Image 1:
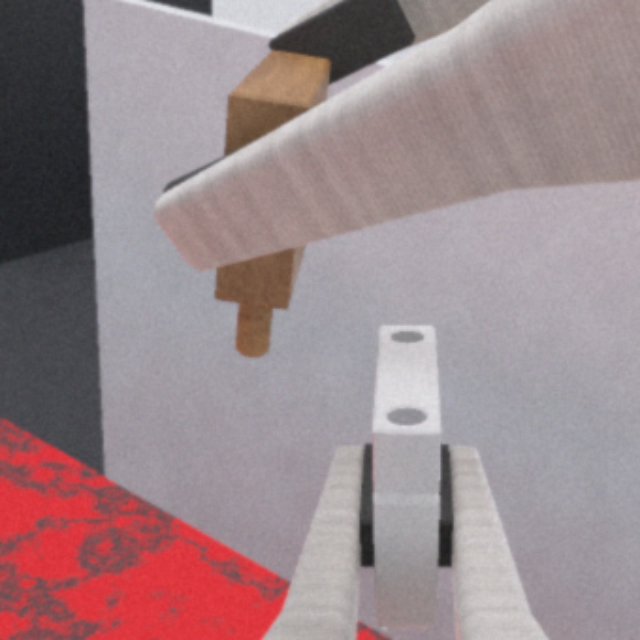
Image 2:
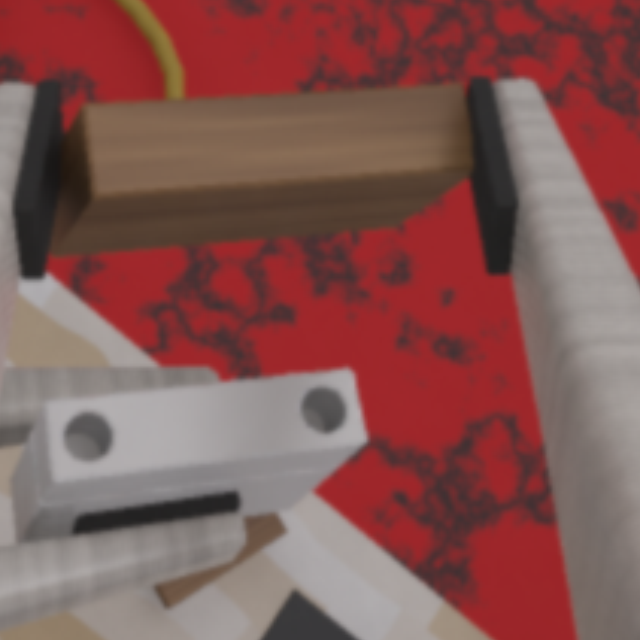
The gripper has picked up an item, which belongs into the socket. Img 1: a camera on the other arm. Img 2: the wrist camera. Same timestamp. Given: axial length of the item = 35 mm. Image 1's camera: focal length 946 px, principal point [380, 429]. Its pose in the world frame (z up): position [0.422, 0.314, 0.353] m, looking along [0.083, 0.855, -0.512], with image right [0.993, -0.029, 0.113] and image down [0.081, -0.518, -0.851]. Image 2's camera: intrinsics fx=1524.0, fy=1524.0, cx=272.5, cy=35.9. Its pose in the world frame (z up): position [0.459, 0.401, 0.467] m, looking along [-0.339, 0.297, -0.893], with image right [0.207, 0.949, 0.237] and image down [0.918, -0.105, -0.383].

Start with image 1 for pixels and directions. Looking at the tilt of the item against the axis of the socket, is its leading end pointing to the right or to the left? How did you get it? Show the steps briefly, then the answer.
Leading end at [264, 313]
30 mm back along its center line: [283, 109]
If it were straight, that would be at [250, 106]
The difference has a component of 33.9 px to the right
At about 7.38 px/mm, that's 33.9 / 7.38 = 4.6 mm
Its back end leans asin(4.6 / 30) = 9° that way, so its leading end points to the left
Final answer: Left
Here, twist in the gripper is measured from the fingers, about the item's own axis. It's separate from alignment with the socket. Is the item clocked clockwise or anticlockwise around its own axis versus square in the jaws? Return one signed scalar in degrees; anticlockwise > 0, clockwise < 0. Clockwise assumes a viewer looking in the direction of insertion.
8
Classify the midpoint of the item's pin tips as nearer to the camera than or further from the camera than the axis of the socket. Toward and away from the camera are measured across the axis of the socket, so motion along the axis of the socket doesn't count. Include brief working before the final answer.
Image 1: leading end at [264, 313], socket at [407, 371]
Image 2: leading end at [203, 222], socket at [209, 422]
Let g be the gap along the axis, d the offset away from image 1's camera, and s the offset to the right in image 1
s ≈ -21.4 mm
In image 1 it looks 8.7 mm out along the axis: 0.91 g + 0.42 d + 0.03 s = 8.7
In image 2 it looks -15.2 mm across the axis (right is positive): 0.62 d + 0.78 s = -15.2
Solving: g = 9.2 mm, d = 2.4 mm
Final answer: Further
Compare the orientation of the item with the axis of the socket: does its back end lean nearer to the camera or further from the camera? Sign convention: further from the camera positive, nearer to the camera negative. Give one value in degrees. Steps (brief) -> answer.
If it were straight, the item would be seen about 69° from end-on
It's seen about 68° from end-on
Its back end leans 69 - 68 = 1° nearer to the camera, so its leading end points further from the camera
Final answer: -1
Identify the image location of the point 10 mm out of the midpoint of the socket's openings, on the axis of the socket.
[407, 310]
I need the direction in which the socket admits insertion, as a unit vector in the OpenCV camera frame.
[0.01, 0.88, 0.47]
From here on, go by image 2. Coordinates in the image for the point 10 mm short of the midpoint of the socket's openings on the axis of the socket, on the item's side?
[229, 396]
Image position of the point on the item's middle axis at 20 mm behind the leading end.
[248, 177]
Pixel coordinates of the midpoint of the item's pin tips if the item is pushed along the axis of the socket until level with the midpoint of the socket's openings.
[187, 252]
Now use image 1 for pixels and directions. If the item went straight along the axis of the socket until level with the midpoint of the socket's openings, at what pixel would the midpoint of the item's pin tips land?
[268, 369]
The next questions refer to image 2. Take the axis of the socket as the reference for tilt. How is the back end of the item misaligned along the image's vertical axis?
Tilted down
